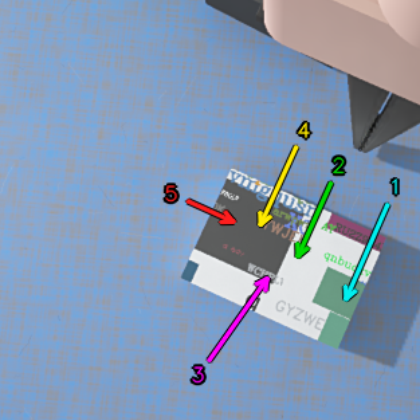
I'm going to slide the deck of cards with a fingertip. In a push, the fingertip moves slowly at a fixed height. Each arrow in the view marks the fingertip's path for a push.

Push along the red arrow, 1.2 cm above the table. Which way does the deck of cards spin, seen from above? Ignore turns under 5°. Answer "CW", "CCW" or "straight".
straight
